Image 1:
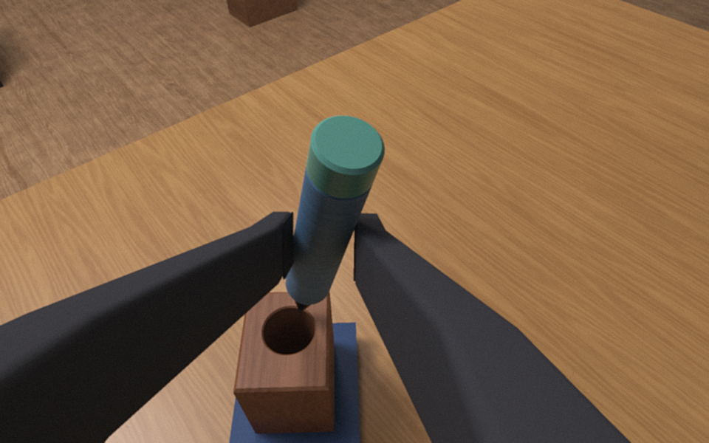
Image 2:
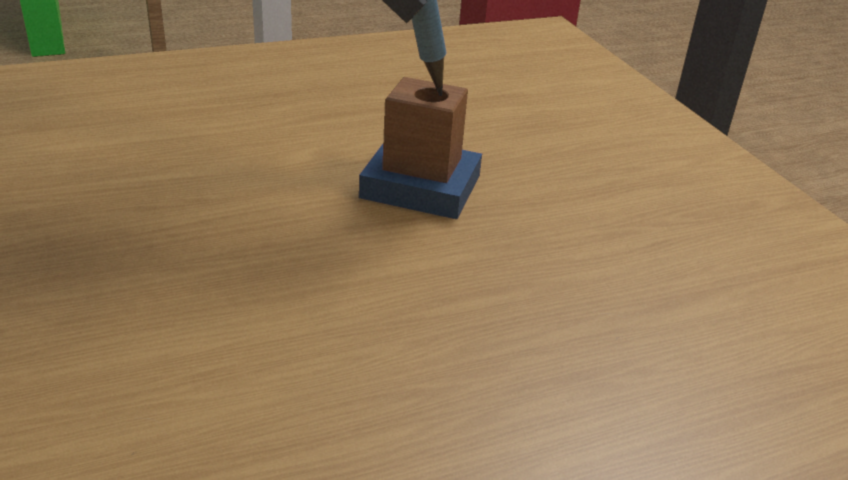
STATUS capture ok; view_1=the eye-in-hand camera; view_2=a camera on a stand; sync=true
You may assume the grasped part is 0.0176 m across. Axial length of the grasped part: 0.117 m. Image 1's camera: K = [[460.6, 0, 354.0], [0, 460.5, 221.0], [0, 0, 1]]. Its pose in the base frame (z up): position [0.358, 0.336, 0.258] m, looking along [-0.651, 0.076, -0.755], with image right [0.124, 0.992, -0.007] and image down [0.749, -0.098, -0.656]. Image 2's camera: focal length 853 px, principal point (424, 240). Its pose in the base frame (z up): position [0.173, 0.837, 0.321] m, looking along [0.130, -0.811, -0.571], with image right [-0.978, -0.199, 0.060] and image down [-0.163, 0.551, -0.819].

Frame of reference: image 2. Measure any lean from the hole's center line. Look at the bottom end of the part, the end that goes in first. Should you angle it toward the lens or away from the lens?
toward

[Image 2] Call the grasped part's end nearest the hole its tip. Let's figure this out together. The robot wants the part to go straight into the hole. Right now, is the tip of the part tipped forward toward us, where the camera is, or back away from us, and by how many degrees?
Back away from us, 8.4 degrees.

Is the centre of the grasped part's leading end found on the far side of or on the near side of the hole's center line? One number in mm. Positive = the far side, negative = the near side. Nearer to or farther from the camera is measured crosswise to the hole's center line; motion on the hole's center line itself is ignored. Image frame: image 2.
-6.9

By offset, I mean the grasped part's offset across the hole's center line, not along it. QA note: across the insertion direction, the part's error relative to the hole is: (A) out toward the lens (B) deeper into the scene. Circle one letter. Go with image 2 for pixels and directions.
A

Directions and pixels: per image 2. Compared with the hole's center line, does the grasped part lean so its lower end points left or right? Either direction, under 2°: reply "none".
Right

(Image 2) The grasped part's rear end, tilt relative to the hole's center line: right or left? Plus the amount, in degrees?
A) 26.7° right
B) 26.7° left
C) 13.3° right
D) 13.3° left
D

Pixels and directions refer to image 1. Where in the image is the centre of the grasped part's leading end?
(300, 309)

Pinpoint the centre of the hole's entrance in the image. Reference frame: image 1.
(288, 329)

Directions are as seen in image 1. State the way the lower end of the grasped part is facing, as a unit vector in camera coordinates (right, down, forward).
[-0.19, 0.49, 0.85]

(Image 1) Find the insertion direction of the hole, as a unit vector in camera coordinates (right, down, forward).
[0.01, 0.66, 0.75]

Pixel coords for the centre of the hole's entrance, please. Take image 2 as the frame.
(431, 94)

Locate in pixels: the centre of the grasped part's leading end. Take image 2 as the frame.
(440, 95)

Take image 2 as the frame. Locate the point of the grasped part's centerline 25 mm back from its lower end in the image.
(434, 62)

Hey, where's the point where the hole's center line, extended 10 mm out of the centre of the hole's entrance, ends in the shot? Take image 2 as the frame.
(432, 80)

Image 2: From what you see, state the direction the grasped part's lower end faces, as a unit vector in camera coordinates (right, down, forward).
[0.18, 0.72, 0.67]

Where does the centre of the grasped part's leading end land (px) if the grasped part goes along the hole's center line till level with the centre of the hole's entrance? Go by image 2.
(440, 99)

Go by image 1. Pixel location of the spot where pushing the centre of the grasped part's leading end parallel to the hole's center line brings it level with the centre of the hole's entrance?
(301, 313)

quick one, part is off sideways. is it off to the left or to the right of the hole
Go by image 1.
to the right

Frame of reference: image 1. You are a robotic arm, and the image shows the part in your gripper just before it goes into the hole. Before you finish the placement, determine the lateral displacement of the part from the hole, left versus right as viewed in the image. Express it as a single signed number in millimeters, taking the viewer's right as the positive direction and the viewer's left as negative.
+6.8 mm
